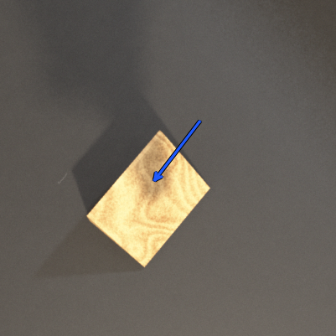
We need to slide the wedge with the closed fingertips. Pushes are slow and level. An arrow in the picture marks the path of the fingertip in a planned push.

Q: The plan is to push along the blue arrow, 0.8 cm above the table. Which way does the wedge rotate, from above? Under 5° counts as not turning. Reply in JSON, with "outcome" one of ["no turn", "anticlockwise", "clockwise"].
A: {"outcome": "no turn"}
